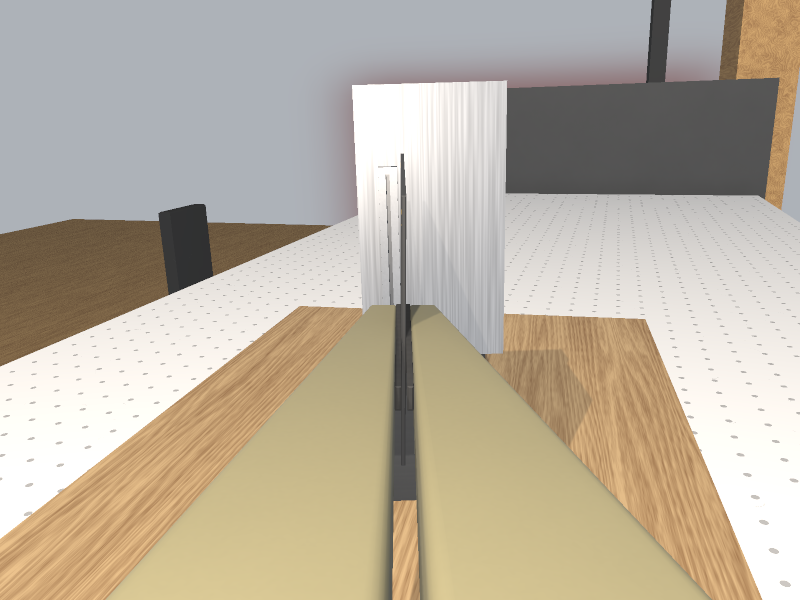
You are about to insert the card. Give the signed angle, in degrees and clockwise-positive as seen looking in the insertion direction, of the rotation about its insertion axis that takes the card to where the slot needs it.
-1.6°
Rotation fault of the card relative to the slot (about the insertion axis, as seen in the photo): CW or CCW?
CW
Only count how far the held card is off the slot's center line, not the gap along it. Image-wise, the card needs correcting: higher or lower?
Lower
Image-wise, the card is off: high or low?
High
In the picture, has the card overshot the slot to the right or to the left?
It has overshot to the right.
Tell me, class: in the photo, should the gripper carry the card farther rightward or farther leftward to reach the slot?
It should carry it farther leftward.
